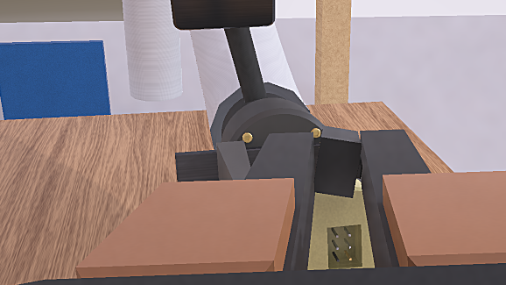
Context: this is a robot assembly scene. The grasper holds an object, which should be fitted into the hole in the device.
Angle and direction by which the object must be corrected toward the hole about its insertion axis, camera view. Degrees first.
11° counterclockwise

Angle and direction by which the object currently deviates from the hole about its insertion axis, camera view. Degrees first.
11° clockwise

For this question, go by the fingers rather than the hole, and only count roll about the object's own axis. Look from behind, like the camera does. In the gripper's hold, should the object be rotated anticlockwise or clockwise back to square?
It should be rotated anticlockwise by 11 degrees.

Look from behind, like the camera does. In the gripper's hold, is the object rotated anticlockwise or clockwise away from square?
It's rotated clockwise by 11 degrees.

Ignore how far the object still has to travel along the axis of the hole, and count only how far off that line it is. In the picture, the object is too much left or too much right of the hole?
Too much left

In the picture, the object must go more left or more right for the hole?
More right

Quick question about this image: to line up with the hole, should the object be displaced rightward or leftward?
It should be displaced rightward.

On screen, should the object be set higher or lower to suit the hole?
lower

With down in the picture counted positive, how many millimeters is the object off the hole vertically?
-33.2 mm

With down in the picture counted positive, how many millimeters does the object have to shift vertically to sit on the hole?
33.2 mm

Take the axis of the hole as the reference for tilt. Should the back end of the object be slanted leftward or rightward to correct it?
It should be slanted rightward.

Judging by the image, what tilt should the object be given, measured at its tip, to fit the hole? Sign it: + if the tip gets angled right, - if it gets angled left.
-12°

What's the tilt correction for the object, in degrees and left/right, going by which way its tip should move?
12° left
